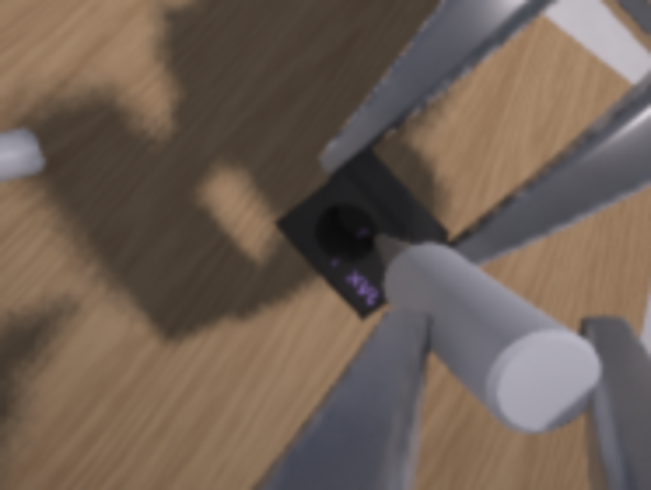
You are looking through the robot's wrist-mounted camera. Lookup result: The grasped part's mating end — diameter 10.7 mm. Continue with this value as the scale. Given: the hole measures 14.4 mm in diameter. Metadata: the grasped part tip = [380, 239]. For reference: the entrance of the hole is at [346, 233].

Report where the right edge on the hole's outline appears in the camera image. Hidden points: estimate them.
[377, 235]

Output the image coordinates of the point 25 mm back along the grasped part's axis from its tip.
[416, 273]

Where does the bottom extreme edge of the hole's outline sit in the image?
[346, 262]

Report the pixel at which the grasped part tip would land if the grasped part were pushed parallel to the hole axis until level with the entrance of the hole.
[398, 213]

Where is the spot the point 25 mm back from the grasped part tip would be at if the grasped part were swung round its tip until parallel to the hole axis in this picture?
[359, 268]

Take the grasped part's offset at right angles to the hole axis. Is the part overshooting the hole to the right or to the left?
right

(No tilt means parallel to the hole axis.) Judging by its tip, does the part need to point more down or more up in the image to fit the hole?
down

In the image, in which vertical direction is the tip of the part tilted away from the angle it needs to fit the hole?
Up

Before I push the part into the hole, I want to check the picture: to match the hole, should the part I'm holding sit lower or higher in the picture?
lower

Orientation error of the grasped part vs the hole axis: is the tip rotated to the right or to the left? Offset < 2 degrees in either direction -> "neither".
Left

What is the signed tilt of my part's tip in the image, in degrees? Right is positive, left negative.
-22°

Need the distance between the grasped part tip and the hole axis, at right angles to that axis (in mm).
13.0
